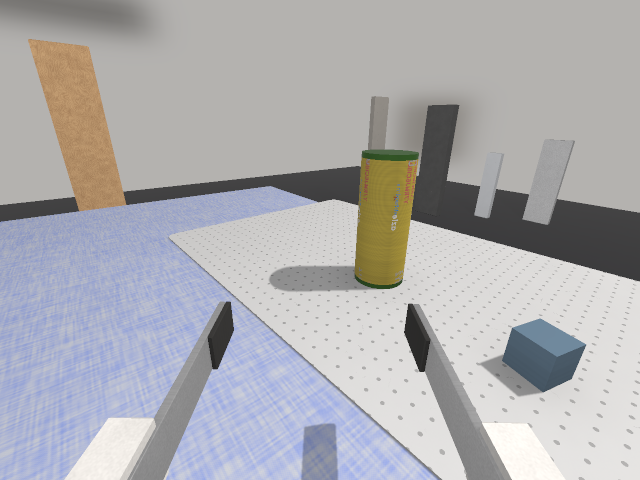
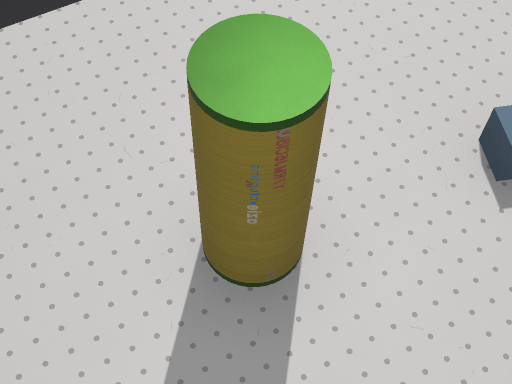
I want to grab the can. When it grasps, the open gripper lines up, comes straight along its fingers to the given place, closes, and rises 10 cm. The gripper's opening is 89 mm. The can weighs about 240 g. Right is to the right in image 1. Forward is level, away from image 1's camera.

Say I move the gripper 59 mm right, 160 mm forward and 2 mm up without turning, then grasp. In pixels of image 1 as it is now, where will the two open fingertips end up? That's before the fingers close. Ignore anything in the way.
(334, 218) and (422, 219)

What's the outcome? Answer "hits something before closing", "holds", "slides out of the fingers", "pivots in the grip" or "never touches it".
holds

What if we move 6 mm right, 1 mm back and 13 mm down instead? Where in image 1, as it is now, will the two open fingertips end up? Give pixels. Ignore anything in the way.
(245, 337) and (414, 339)

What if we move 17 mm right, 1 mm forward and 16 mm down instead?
(268, 339) and (433, 341)

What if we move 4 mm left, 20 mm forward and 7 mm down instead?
(237, 304) and (389, 306)

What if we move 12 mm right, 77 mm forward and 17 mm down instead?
(277, 274) and (391, 276)
